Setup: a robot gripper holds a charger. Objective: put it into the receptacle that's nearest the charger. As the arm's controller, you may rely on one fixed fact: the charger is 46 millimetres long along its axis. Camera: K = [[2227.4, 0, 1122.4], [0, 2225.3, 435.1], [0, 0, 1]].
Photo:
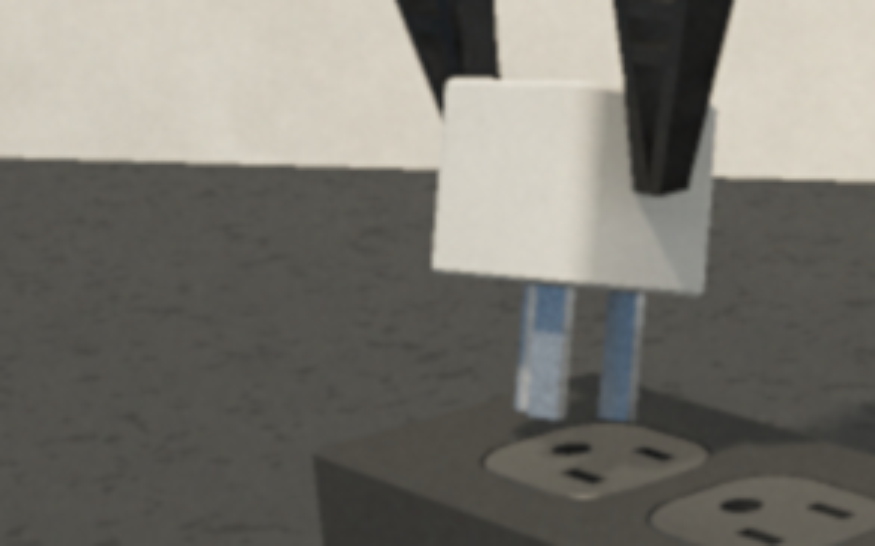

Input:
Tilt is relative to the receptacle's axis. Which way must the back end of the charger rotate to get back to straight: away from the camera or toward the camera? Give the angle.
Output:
Toward the camera, 14°

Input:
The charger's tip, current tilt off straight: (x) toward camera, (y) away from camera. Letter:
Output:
x

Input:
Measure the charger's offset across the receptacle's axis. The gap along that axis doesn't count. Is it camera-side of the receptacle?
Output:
Yes.

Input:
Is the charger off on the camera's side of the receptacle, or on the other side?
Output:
the camera's side

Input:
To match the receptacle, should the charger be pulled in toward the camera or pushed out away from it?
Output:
Pushed out

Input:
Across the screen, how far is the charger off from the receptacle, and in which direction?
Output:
5.0 mm to the left

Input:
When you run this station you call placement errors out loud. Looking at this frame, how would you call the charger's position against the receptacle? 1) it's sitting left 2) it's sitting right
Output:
1

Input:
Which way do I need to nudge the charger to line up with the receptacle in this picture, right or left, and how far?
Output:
Right, 5.0 mm

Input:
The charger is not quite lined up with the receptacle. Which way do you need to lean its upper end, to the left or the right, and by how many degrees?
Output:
To the left, 9°

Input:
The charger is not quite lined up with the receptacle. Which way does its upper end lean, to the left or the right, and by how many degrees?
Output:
To the right, 9°

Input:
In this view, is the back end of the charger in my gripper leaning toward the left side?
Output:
No
